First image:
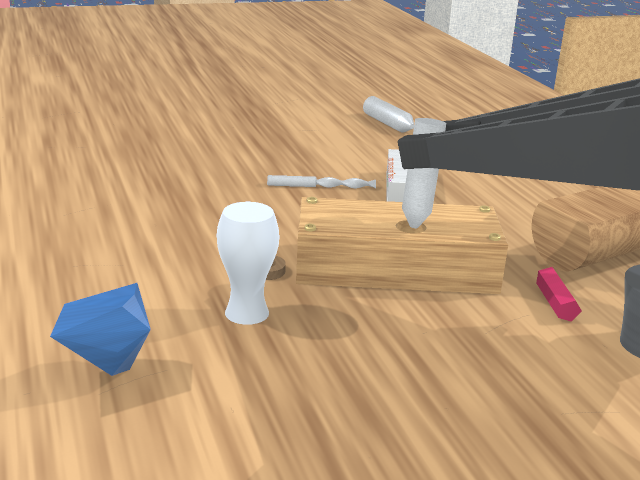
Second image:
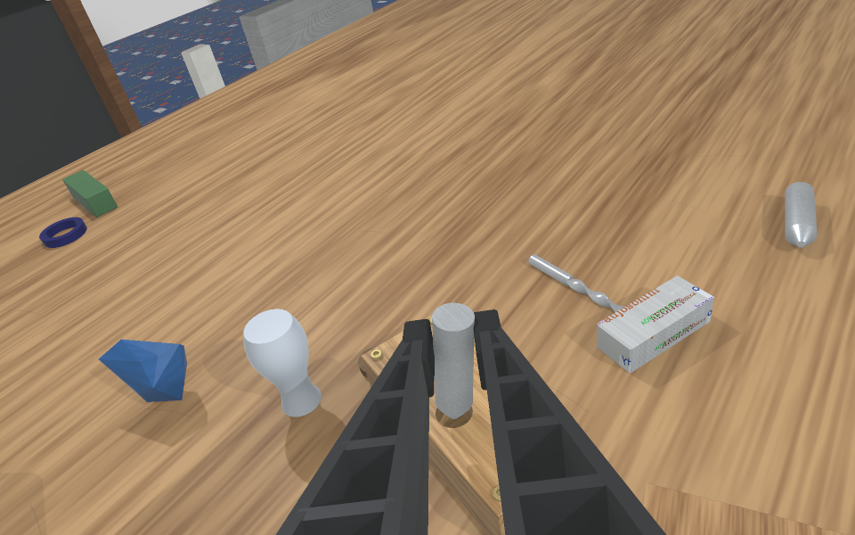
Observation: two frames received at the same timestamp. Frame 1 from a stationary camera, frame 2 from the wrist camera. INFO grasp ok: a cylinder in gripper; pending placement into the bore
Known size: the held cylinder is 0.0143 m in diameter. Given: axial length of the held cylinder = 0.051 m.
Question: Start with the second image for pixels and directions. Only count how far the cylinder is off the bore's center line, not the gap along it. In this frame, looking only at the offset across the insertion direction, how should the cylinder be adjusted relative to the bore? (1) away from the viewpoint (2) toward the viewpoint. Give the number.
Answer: 1

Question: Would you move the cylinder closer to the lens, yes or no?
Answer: No

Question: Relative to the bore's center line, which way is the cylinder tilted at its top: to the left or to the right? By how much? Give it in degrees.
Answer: right, 7°

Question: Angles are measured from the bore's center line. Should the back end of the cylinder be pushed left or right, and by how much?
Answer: Left, 7°
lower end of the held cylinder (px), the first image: [414, 226]
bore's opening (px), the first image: [411, 226]
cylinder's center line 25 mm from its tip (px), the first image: [422, 176]
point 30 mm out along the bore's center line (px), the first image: [417, 168]
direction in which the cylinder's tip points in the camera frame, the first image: [-0.11, 0.93, 0.34]
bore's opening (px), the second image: [454, 412]
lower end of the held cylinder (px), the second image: [454, 415]
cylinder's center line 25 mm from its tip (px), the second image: [453, 370]
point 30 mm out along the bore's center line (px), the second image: [443, 359]
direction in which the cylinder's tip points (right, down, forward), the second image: [0.03, 0.79, 0.61]
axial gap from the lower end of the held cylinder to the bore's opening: 0.4 mm
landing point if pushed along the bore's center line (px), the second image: [454, 415]
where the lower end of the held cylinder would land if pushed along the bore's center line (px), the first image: [414, 227]

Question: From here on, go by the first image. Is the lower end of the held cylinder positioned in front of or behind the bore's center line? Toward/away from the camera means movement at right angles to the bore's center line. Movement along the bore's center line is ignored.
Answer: in front

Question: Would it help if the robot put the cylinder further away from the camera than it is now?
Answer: Yes

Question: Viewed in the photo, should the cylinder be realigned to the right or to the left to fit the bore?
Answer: Left
